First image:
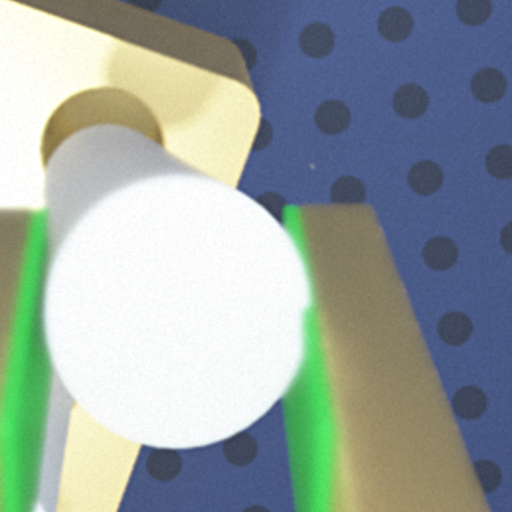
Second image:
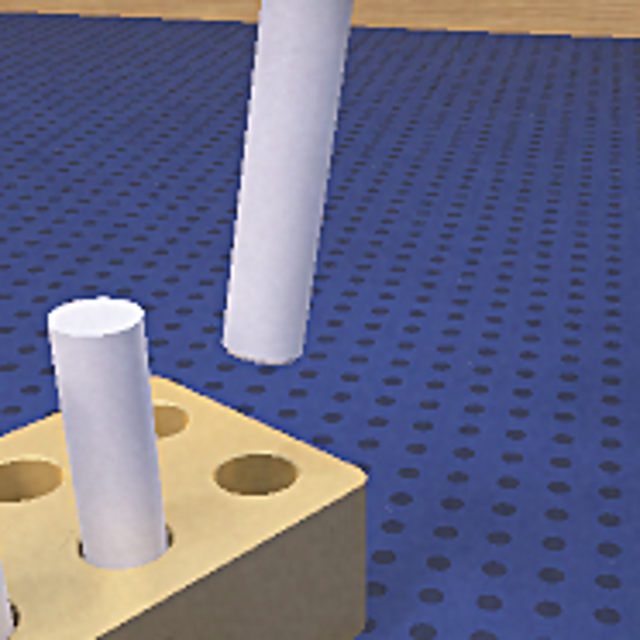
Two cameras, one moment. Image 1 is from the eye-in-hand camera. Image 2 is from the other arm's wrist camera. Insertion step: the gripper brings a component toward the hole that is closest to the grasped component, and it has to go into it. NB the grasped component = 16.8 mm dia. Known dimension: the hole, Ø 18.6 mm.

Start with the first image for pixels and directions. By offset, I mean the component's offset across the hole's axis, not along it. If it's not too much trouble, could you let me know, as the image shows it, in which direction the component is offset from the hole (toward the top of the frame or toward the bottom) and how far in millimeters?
Toward the top of the frame, 1.9 mm
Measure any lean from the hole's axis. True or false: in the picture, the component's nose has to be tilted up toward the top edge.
True
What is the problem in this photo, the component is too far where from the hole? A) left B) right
B
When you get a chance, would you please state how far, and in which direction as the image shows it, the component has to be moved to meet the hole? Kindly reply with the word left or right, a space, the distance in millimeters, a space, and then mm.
left 1.9 mm
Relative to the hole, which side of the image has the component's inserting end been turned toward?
Left
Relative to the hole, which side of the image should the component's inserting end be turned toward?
Right
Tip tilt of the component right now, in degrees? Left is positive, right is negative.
+5.5°
